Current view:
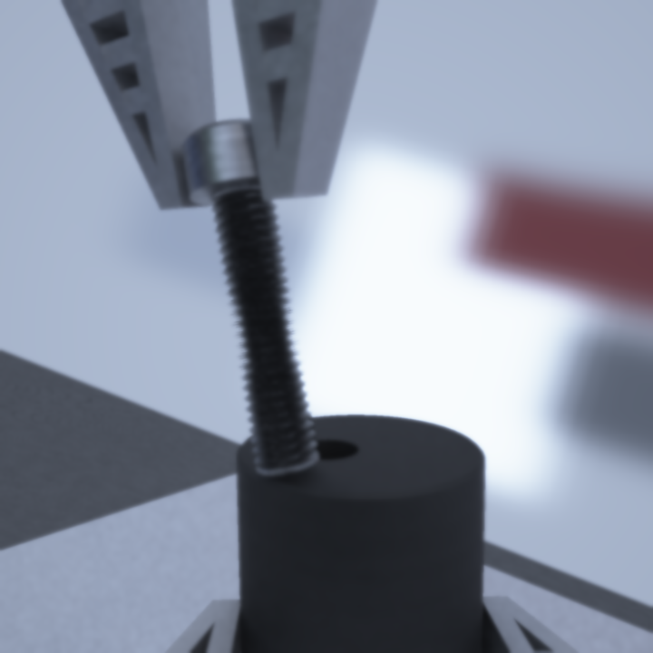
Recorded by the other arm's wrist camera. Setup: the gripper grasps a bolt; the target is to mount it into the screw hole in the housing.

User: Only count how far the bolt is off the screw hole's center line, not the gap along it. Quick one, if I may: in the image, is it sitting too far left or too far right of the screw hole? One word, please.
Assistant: left
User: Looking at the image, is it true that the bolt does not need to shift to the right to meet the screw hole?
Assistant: No
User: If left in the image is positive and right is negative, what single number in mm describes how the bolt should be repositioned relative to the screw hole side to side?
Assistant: -5 mm
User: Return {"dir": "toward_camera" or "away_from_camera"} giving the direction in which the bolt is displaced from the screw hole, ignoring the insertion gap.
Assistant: {"dir": "toward_camera"}
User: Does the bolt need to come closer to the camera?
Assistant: No.
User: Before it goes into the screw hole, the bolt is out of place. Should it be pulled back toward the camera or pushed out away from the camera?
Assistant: Pushed out
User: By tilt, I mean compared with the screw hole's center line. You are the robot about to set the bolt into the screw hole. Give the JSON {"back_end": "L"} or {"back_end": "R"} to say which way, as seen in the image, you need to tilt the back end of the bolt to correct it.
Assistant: {"back_end": "R"}
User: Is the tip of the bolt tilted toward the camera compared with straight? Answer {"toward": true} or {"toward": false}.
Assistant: {"toward": true}
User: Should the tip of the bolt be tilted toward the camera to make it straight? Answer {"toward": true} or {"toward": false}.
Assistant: {"toward": false}
